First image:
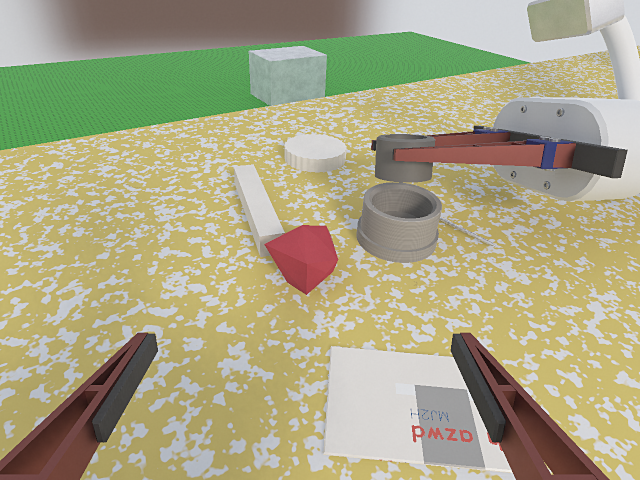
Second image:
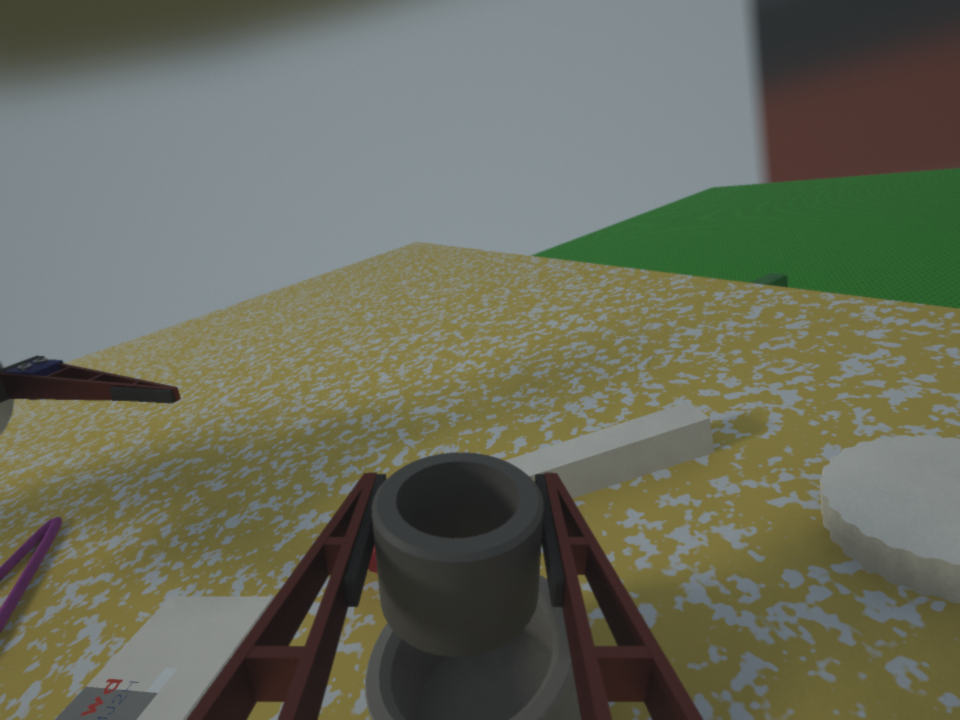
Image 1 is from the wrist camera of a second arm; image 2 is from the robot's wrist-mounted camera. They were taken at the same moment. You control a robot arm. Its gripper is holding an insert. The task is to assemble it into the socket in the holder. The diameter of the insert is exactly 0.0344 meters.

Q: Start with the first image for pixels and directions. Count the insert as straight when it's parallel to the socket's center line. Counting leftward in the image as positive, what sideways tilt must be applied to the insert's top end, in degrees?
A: -6°
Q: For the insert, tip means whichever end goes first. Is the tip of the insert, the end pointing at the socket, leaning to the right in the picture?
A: Yes
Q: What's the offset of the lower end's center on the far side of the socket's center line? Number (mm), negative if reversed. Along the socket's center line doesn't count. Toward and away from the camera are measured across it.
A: 2
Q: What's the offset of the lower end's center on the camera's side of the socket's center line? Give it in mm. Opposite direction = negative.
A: -2
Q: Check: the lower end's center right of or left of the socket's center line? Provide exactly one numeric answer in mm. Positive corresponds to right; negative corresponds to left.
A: -2
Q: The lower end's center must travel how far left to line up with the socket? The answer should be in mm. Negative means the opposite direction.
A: -2
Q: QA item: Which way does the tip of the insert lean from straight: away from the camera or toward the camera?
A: The tip leans 15° toward the camera.
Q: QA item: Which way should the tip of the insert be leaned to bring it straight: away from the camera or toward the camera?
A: The tip should be leaned 15° away from the camera.
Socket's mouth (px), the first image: (402, 200)
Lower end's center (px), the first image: (402, 176)
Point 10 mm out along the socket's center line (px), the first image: (405, 186)
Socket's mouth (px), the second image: (468, 644)
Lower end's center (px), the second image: (459, 585)
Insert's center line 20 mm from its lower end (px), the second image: (458, 511)
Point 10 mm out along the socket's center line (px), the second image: (455, 611)
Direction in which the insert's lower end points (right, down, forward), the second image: [0.00, 0.93, 0.38]
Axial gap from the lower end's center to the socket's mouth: 15 mm
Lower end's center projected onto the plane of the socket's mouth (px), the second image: (479, 635)
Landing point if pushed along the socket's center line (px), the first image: (399, 198)
